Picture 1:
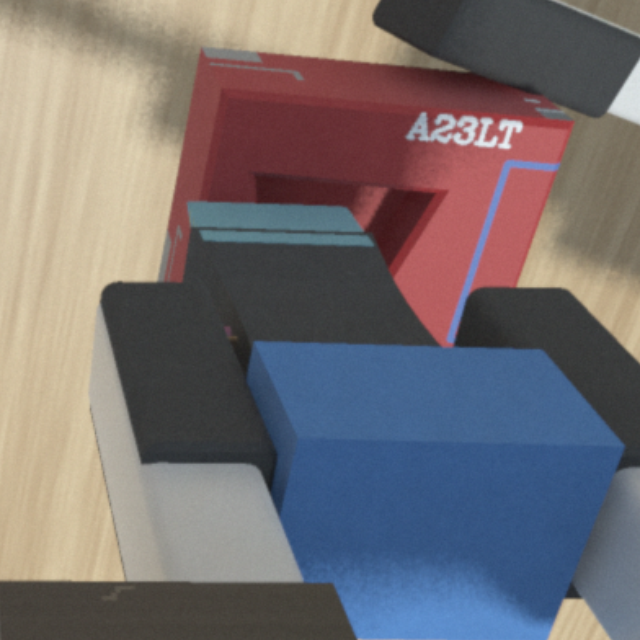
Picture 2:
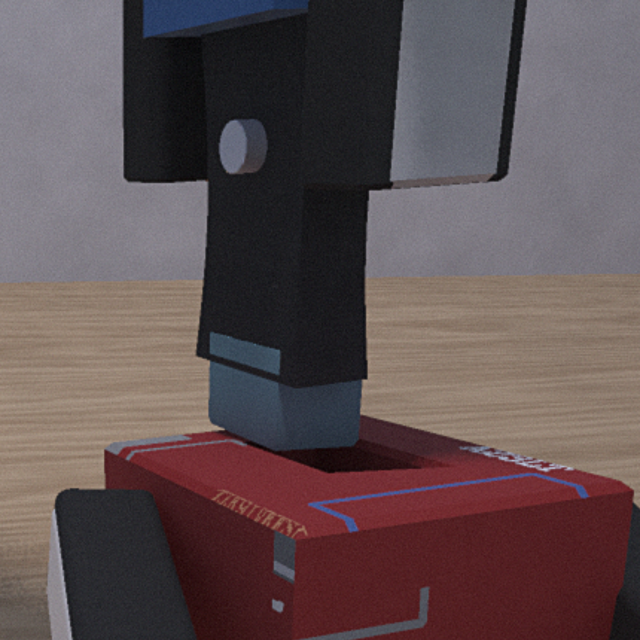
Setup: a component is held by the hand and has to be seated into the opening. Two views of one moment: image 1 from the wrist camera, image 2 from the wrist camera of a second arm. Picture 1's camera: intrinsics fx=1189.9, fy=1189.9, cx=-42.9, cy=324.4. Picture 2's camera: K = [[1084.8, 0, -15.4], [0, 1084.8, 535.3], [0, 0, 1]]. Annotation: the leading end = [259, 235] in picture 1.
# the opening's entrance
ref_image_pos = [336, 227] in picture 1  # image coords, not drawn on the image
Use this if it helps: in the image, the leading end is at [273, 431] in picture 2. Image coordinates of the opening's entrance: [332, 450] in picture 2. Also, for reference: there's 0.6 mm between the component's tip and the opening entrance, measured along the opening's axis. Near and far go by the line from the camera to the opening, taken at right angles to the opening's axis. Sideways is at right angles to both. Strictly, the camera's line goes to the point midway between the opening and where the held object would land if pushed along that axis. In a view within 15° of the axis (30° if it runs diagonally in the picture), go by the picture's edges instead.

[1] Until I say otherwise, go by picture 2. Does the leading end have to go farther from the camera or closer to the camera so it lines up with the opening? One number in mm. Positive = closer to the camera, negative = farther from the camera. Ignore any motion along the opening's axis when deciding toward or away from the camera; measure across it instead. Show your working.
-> Picture 2: leading end at [273, 431], opening at [332, 450]
Picture 1: leading end at [259, 235], opening at [336, 227]
Let g be the gap along the axis, d the offset away from picture 2's camera, and s the offset to the right in picture 2
s ≈ -5.7 mm
In picture 2 it looks 1.8 mm out along the axis: 0.98 g + 0.21 d + 0.01 s = 1.8
In picture 1 it looks -3.3 mm out along the axis: 0.48 g - 0.84 d - 0.27 s = -3.3
Solving: g = 0.6 mm, d = 6.1 mm
Answer: 6.1
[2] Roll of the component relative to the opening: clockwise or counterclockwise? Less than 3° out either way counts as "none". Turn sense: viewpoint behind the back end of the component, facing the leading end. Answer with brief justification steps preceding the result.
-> Across its leading end, its midline runs from [241, 436] to [303, 427]
Matched to the opening, that would run from [241, 436] to [304, 427]
So it's rolled about 2° counterclockwise
Answer: none
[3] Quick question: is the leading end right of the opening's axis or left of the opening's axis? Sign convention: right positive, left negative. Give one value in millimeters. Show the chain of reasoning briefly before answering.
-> Leading end at [273, 431], opening at [332, 450]
Gap along the axis ≈ 0.6 mm
Pushed straight in, it lands at [272, 437]
Its miss has a component of 59.4 px left
Scale that way ≈ 10.43 px/mm
Offset = 59.4 / 10.43 = 5.7 mm
Answer: -5.7
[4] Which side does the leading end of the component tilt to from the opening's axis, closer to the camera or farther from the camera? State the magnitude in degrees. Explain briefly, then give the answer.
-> If it were straight, the component would be seen about 79° from end-on
It's seen about 75° from end-on
Its back end leans 79 - 75 = 4° closer to the camera, so its leading end points farther from the camera
Answer: farther, 4°
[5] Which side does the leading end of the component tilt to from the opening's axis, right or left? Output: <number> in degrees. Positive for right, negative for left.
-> -1
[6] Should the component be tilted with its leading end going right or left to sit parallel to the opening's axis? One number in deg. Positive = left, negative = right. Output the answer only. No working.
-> -1
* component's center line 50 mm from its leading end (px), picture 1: [424, 538]
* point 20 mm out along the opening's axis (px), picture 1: [387, 315]
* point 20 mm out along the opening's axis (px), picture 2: [340, 236]
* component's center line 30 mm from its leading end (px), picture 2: [286, 120]
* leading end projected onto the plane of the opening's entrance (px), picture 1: [258, 232]
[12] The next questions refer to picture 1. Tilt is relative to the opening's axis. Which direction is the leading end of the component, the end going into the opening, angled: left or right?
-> left
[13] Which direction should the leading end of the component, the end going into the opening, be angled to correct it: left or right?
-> right
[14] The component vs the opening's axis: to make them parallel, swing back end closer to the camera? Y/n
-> yes
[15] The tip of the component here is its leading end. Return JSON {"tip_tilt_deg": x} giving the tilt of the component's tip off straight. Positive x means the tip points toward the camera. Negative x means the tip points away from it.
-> {"tip_tilt_deg": 3}
